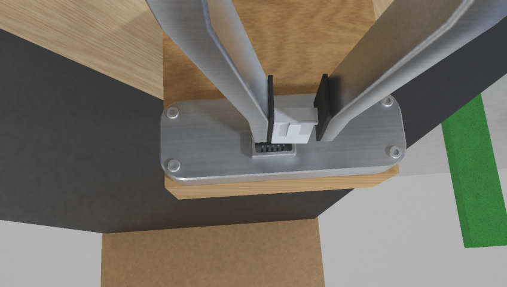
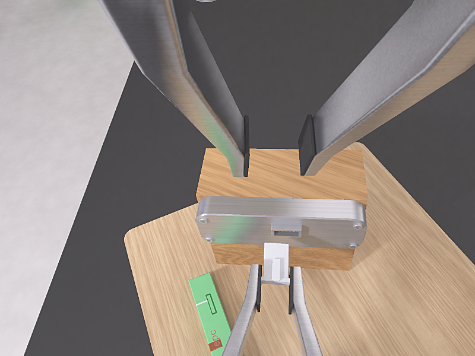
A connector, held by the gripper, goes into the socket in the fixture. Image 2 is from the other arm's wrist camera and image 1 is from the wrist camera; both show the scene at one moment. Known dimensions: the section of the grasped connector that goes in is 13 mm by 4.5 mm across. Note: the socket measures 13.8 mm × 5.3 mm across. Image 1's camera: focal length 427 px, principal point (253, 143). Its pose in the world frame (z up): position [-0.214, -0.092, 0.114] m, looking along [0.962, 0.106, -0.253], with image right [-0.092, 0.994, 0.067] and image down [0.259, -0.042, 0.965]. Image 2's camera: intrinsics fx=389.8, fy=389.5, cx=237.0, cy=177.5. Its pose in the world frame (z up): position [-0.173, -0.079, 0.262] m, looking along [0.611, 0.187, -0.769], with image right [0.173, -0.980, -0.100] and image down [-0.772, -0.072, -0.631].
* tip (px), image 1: (288, 137)
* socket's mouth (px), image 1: (273, 145)
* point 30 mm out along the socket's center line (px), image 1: (280, 120)
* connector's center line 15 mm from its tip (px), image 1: (292, 122)
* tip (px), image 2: (276, 244)
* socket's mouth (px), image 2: (286, 233)
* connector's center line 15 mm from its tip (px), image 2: (275, 271)
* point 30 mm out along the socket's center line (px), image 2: (284, 285)
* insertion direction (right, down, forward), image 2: [0.11, -0.78, 0.62]
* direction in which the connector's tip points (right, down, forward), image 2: [0.09, -0.82, 0.57]
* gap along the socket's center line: 0.0069 m
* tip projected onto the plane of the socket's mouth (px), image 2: (277, 233)
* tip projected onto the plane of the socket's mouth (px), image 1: (286, 142)
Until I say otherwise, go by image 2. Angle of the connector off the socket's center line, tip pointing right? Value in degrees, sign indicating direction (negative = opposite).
-1
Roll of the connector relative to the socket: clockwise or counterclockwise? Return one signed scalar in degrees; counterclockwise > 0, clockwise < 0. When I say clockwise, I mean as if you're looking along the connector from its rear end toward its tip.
-4
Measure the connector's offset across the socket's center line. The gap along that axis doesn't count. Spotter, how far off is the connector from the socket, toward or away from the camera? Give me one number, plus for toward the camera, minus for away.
-0.7 mm
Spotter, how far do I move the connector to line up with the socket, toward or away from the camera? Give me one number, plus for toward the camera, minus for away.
+0.7 mm
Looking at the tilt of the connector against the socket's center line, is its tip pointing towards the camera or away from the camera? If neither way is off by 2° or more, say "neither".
towards
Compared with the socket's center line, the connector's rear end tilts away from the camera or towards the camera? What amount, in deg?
4° away
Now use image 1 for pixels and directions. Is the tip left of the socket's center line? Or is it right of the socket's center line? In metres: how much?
0.0045 m right
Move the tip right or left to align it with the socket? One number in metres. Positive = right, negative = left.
-0.0045
